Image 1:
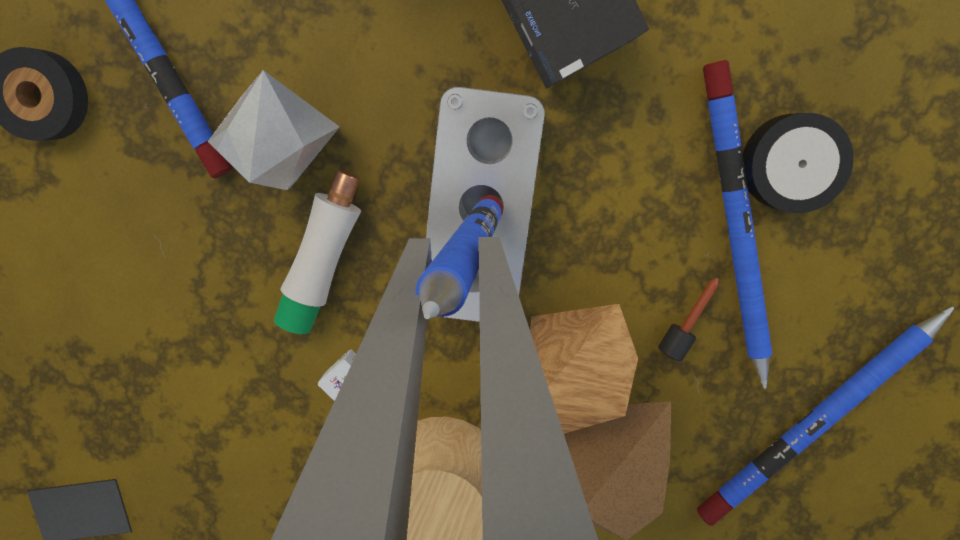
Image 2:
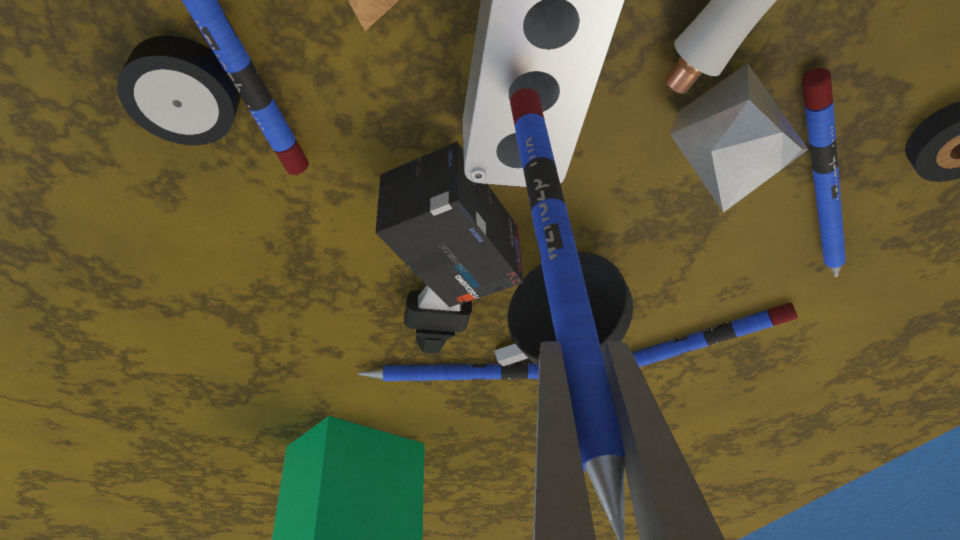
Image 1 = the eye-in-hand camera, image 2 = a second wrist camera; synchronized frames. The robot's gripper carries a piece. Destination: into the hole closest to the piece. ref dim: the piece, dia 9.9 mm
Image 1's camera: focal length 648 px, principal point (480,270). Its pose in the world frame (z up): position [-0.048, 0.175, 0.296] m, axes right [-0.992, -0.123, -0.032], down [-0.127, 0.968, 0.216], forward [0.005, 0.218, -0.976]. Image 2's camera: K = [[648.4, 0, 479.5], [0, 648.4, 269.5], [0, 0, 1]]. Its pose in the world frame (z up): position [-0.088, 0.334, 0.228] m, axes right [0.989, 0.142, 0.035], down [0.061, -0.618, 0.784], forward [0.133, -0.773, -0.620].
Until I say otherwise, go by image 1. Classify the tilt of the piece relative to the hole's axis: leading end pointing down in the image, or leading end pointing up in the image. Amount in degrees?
0°

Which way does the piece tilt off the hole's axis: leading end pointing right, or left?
right

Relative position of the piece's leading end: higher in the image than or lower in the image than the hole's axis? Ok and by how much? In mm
higher, 0.2 mm
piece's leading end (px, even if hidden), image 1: (490,207)
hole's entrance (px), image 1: (481,207)
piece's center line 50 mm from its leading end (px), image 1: (478,228)
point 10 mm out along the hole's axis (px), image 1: (480,210)
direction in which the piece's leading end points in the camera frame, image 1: [0.09, -0.22, 0.97]
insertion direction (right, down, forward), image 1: [0.03, -0.22, 0.98]
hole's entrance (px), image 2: (534,93)
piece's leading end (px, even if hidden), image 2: (524,99)
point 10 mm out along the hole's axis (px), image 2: (536,112)
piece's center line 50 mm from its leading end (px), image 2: (548,207)
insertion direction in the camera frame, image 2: [-0.03, -0.78, 0.62]
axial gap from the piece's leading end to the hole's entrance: 2.8 mm
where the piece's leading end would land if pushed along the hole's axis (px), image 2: (523,93)
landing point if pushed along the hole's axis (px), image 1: (490,207)
